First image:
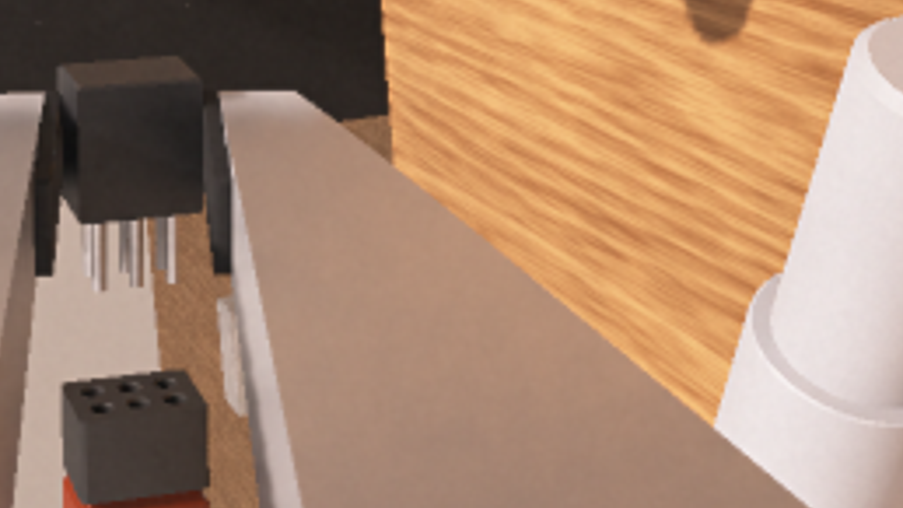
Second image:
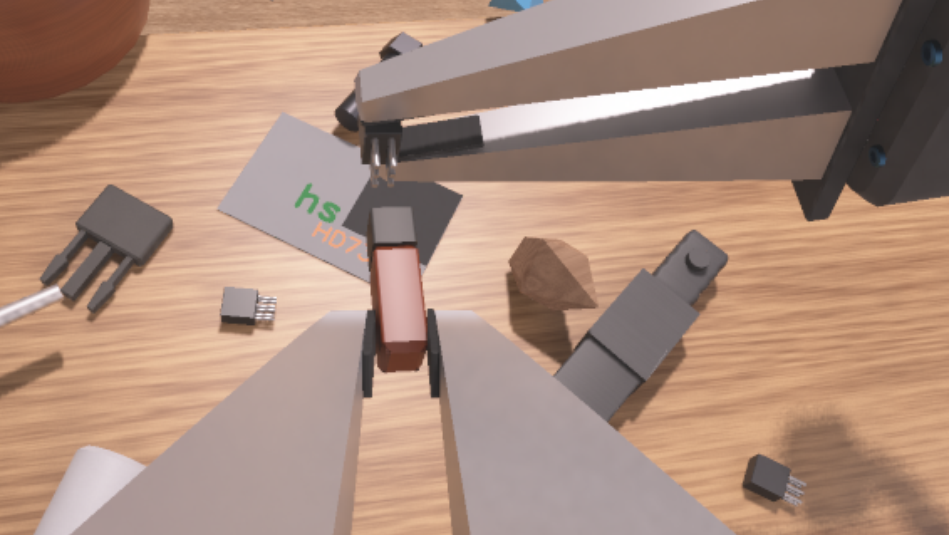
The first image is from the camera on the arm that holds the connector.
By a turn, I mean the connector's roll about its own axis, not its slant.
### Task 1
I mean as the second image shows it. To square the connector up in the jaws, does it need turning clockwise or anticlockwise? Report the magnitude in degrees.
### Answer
anticlockwise, 14°
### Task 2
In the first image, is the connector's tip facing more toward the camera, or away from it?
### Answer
away
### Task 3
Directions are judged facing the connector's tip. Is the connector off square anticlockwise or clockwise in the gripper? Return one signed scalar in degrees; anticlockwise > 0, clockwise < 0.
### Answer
-14
